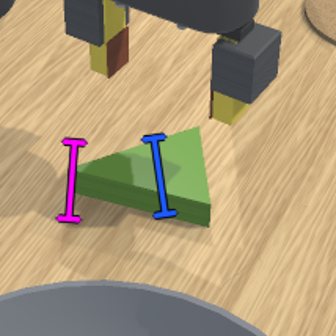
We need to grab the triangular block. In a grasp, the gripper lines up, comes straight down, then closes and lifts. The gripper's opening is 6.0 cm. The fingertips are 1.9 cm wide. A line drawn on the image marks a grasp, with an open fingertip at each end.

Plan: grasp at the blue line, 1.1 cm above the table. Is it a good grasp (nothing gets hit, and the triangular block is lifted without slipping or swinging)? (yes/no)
yes
